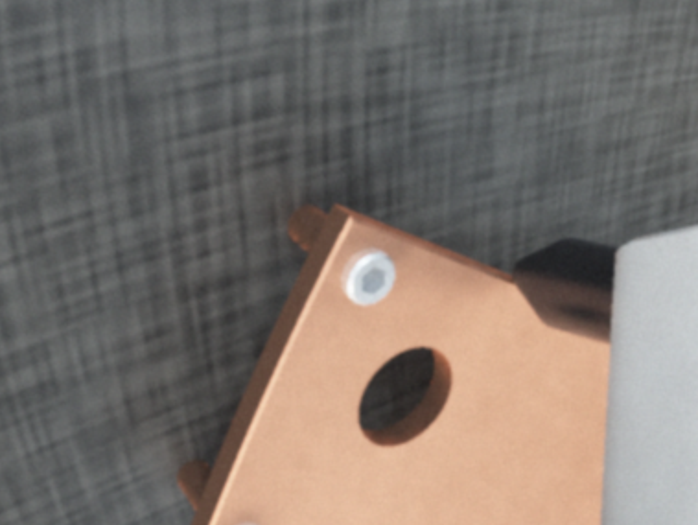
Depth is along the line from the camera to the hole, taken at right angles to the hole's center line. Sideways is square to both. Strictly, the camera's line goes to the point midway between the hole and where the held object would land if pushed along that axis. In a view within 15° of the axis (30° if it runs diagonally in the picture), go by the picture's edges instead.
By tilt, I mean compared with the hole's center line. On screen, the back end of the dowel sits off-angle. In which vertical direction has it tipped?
Up

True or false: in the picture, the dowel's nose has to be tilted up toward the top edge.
True

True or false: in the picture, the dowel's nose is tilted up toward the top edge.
False

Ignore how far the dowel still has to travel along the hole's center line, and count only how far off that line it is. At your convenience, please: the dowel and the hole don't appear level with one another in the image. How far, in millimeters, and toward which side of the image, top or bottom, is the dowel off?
Toward the top, 22 mm

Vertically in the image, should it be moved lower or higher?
Lower

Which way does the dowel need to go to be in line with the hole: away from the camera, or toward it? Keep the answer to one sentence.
It needs to go toward the camera.

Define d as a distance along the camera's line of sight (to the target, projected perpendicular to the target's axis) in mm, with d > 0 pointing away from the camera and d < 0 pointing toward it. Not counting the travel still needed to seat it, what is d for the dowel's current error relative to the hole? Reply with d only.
3

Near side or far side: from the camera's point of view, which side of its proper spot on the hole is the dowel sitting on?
Far side
